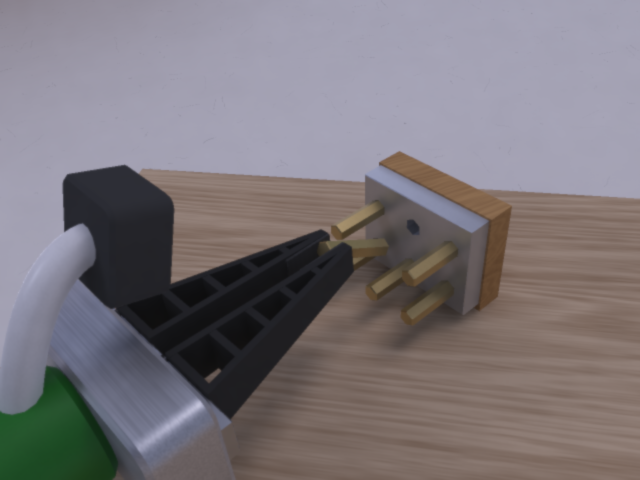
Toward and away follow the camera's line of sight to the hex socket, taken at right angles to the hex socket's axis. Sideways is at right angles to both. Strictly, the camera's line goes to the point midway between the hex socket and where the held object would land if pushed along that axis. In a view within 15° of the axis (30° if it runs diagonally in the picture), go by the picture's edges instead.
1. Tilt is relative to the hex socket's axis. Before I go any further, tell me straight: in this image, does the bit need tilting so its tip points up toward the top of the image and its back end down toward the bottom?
Yes
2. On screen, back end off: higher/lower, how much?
Higher, 18°
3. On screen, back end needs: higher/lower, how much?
Lower, 18°
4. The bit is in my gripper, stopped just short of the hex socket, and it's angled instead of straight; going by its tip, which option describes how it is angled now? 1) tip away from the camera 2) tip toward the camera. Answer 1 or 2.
1
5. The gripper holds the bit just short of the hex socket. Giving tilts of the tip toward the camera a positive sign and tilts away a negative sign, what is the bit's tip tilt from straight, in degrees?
-22°
